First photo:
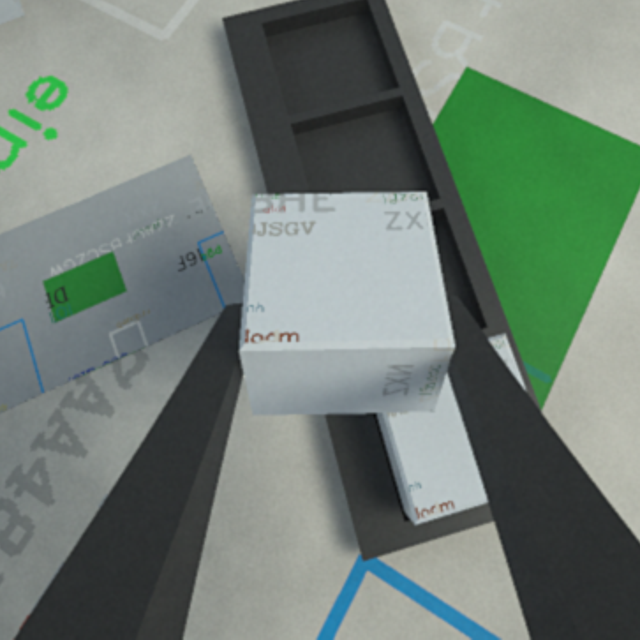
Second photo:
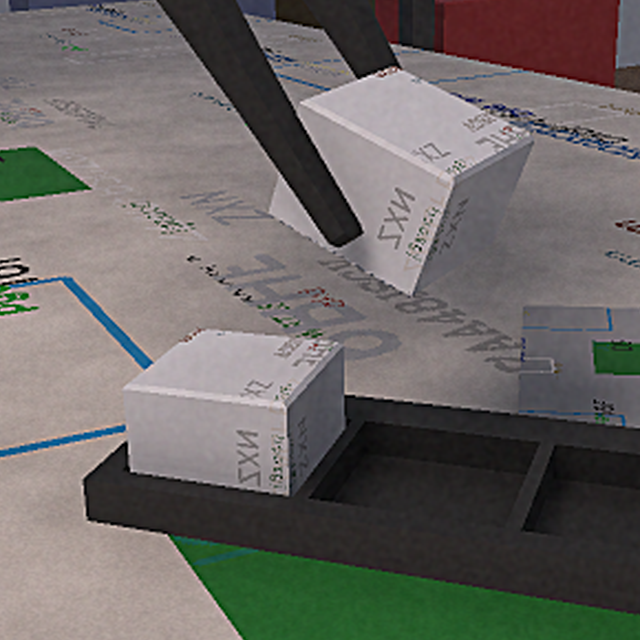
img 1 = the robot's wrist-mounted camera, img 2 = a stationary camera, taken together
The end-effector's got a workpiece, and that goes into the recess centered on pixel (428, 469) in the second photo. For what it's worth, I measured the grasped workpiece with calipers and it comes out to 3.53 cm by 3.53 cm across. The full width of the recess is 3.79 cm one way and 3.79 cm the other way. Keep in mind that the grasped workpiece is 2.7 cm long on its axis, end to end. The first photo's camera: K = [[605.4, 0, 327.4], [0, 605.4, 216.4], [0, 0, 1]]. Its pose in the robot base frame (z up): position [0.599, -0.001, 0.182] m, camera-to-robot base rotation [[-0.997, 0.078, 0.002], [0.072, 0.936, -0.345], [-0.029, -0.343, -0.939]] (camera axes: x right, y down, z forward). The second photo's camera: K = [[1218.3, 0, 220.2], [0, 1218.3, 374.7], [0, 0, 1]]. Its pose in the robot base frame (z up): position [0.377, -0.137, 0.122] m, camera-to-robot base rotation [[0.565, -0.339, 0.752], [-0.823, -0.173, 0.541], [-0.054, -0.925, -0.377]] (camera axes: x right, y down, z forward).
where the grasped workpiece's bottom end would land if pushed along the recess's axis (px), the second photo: (382, 414)
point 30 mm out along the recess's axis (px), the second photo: (429, 329)
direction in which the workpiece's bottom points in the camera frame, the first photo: [-0.01, 0.67, 0.75]
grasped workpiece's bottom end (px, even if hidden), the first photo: (340, 336)
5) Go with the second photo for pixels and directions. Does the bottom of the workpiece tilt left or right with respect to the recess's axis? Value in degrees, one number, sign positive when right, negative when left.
-18
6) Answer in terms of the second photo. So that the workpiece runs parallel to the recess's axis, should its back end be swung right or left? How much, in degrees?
left, 18 degrees
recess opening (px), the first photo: (403, 282)
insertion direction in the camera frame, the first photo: [0.03, 0.34, 0.94]
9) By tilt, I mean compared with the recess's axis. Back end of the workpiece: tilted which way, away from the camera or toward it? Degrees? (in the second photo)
Toward the camera, 13°
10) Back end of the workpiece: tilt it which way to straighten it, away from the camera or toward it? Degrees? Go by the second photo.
Away from the camera, 13°
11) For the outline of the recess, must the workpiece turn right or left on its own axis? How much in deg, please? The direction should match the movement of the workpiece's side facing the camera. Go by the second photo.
right, 14 degrees
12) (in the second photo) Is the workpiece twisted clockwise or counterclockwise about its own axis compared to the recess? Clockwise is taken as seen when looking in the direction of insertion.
clockwise
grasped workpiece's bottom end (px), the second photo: (381, 232)
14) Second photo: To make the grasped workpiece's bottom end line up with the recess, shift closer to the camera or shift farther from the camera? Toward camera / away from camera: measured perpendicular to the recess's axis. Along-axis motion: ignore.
closer
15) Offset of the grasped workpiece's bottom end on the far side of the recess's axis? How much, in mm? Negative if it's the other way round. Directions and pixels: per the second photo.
27
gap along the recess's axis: 42 mm
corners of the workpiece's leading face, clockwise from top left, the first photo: (265, 274), (408, 272), (427, 408), (258, 412)
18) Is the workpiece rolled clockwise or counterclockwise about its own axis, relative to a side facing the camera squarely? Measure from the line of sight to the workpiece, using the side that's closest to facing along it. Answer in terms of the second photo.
clockwise
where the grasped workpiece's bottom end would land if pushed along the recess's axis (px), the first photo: (341, 359)
